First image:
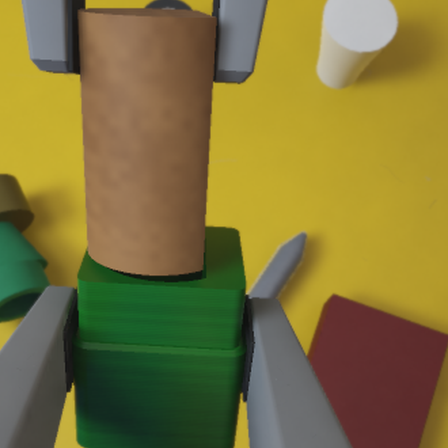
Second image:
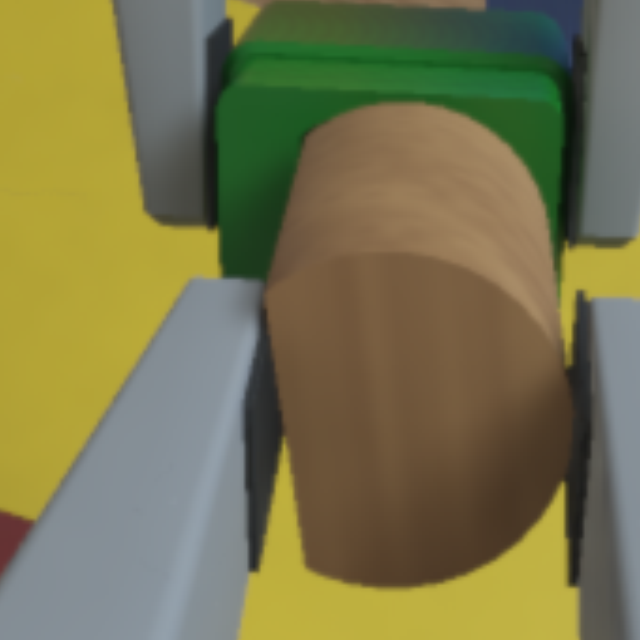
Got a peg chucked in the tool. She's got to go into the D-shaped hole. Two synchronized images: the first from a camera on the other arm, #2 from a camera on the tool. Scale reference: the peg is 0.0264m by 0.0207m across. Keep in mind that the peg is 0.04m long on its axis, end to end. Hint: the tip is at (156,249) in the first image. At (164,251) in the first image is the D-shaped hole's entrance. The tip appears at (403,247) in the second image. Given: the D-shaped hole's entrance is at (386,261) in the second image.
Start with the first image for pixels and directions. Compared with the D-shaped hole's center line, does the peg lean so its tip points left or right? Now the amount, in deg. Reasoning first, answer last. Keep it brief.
Tip at (156,249)
30 mm back along its center line: (159,78)
If it were straight, that would be at (162,79)
The difference has a component of 3.5 px left
At about 5.96 px/mm, that's 3.5 / 5.96 = 0.6 mm
Its tail end leans asin(0.6 / 30) = 1° that way, so its tip points right
Answer: right, 1°
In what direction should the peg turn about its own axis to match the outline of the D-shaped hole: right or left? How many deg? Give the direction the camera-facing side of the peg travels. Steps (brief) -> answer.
Across its tip, its midline runs from (102,249) to (209,248)
Matched to the D-shaped hole, that would run from (103,247) to (210,251)
So it's rolled about 7° right
Answer: left, 7°
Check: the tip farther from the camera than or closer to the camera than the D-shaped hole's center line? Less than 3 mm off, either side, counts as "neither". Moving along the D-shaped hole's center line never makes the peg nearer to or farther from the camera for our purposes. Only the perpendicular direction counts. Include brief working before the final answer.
The first image: tip at (156,249), D-shaped hole at (164,251)
The second image: tip at (403,247), D-shaped hole at (386,261)
Let g be the gap along the axis, d the offset away from the first image's camera, and s the offset to the right in the first image
s ≈ -1.6 mm
In the first image it looks 0.4 mm out along the axis: 0.92 g + 0.39 d = 0.4
In the second image it looks -1.5 mm out along the axis: 0.29 g + 0.94 d + 0.18 s = -1.5
Solving: g = 1.1 mm, d = -1.6 mm
Answer: neither
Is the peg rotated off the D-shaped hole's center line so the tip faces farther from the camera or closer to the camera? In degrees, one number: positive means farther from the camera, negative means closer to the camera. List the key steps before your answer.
If it were straight, the peg would be seen about 67° from end-on
It's seen about 70° from end-on
Its tail end leans 70 - 67 = 3° farther from the camera, so its tip points closer to the camera
Answer: -3
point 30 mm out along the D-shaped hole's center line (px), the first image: (171,85)
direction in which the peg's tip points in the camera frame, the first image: [-0.03, 0.85, 0.53]
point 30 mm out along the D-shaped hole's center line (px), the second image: (365,373)
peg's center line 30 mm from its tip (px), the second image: (393,375)
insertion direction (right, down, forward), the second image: [0.00, -0.43, 0.90]
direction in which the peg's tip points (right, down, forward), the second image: [-0.02, -0.48, 0.88]
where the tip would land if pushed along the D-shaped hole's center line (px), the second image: (404,244)
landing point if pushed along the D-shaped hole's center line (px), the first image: (156,254)
